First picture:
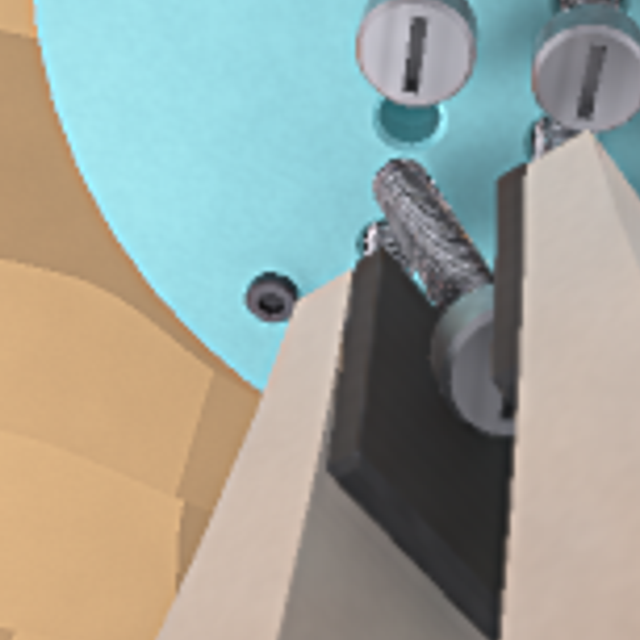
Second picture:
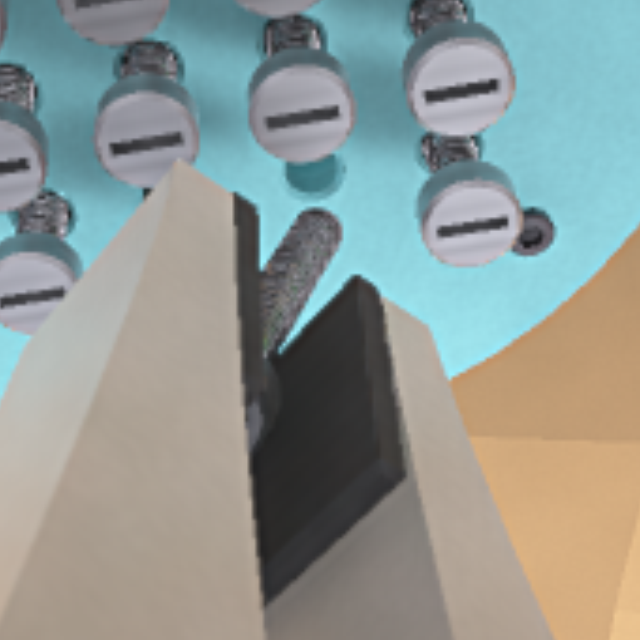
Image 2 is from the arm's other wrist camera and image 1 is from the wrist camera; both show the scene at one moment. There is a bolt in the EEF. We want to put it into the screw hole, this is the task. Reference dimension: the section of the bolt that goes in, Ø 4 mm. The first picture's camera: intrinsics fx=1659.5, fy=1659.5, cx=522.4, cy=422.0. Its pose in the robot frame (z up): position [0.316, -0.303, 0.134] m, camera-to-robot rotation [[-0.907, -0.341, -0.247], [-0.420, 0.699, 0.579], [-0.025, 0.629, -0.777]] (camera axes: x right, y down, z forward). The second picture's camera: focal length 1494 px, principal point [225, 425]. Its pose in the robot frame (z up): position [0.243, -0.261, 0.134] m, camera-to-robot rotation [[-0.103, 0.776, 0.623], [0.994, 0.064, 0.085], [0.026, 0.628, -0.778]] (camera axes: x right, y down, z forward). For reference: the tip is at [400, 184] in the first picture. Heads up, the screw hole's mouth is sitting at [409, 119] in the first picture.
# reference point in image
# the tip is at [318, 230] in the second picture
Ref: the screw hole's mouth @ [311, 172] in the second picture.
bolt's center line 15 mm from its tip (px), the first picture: [446, 261]
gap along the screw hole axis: 9 mm
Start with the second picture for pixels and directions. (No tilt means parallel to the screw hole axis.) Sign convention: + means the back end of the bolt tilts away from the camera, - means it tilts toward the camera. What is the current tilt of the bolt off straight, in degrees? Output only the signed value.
-14.0
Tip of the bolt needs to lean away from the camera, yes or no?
No
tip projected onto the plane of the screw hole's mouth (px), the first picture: [410, 118]
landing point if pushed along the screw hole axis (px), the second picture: [310, 171]
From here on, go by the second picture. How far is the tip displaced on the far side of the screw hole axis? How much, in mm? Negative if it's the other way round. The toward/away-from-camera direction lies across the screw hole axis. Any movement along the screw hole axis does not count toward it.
0
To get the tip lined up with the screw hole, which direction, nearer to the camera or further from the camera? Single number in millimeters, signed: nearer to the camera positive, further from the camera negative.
0
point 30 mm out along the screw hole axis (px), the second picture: [344, 399]
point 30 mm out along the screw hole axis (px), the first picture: [368, 370]
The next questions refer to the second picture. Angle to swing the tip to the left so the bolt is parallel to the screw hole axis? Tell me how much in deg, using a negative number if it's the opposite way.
14.6
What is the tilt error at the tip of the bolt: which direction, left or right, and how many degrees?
Right, 14.6°
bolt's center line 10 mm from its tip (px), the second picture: [289, 278]
